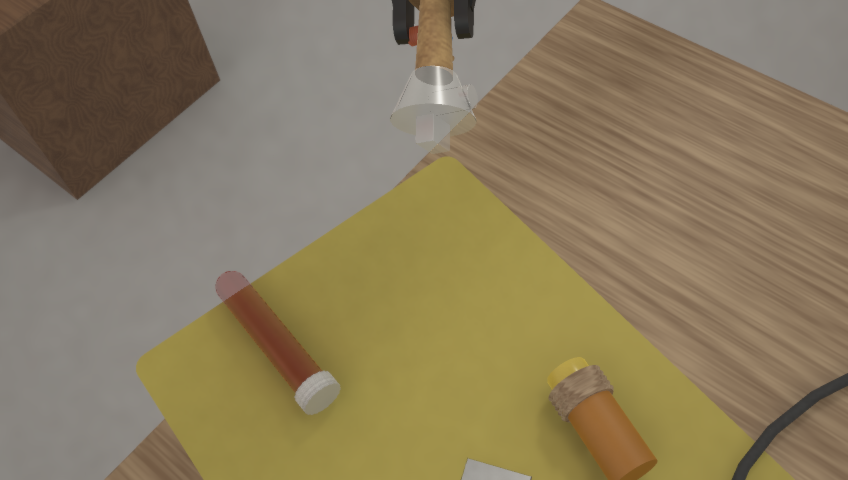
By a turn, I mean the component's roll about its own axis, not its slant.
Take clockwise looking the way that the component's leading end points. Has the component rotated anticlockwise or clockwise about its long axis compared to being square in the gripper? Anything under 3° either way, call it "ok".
Clockwise

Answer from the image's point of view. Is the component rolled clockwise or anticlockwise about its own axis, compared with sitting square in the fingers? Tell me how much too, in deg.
16° anticlockwise

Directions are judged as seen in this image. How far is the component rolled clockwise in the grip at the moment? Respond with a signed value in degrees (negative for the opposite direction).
-16
